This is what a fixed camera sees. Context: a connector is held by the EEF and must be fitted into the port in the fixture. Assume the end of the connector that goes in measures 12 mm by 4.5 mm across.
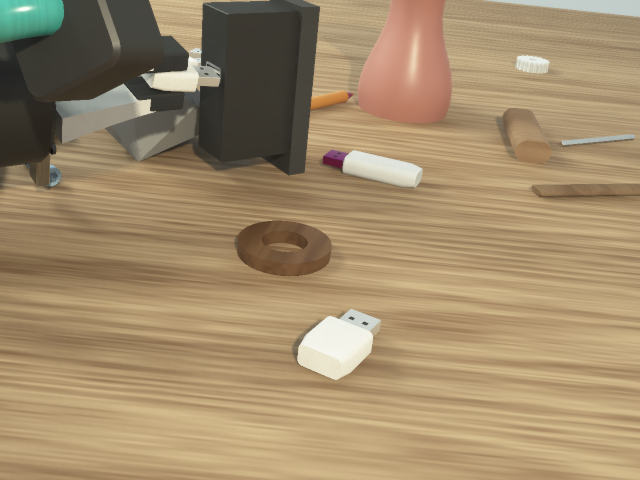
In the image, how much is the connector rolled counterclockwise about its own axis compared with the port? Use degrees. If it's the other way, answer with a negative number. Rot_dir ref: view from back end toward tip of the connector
-11

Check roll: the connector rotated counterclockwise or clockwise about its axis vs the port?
Clockwise

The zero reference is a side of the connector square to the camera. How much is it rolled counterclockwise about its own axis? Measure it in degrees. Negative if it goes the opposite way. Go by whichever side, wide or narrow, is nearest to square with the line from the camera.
-25

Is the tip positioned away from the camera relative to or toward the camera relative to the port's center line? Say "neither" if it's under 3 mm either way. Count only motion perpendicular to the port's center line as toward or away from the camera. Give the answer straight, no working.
Toward

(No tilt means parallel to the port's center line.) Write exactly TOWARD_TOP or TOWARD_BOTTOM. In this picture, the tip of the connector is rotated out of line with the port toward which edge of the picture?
TOWARD_BOTTOM
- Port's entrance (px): (213, 72)
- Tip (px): (214, 76)
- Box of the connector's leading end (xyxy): [208, 66, 220, 87]
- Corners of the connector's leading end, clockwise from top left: (210, 66), (220, 78), (218, 87), (208, 75)
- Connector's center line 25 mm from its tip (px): (163, 73)
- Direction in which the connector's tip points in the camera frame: [0.83, -0.06, 0.56]
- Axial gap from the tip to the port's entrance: 2 mm
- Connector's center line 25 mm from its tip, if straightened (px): (163, 80)
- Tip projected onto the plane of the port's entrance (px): (219, 76)
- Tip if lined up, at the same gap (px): (208, 72)
